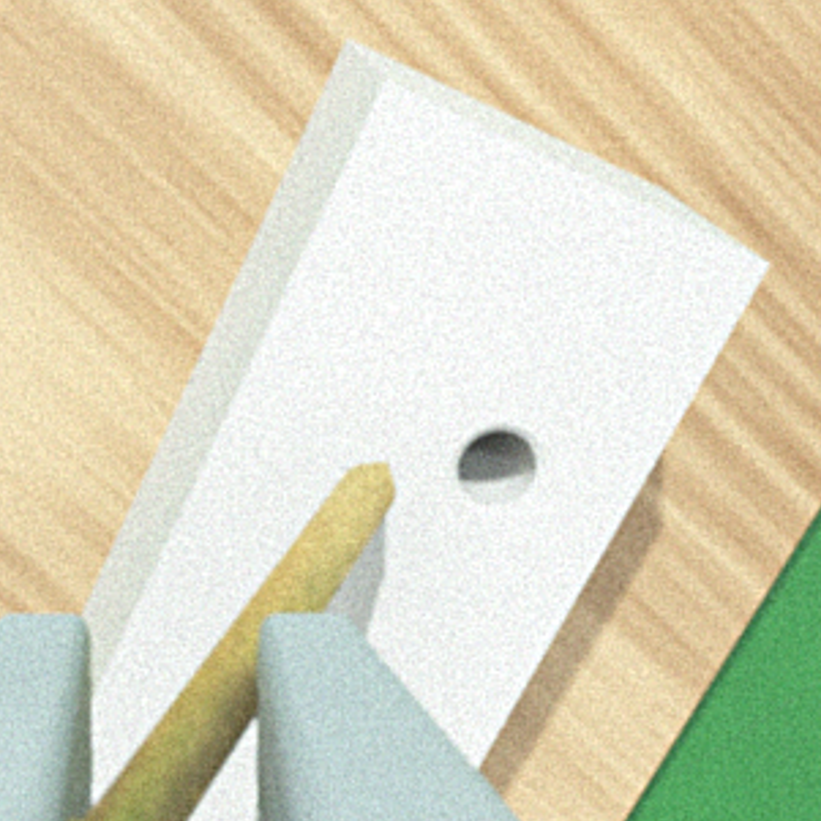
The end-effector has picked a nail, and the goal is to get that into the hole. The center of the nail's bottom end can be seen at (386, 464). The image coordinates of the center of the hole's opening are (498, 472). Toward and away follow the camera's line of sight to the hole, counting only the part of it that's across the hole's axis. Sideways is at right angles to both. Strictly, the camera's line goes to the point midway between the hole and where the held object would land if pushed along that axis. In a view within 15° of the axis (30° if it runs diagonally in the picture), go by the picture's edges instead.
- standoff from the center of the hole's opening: 2.1 mm
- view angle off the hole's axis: 21°
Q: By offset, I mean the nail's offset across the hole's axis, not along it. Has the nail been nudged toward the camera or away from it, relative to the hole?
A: Toward it
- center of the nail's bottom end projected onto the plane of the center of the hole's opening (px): (383, 456)
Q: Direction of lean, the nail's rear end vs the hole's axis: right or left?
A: left
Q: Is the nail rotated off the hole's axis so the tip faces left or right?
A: right
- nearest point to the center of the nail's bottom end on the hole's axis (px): (502, 480)
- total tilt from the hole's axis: 18°
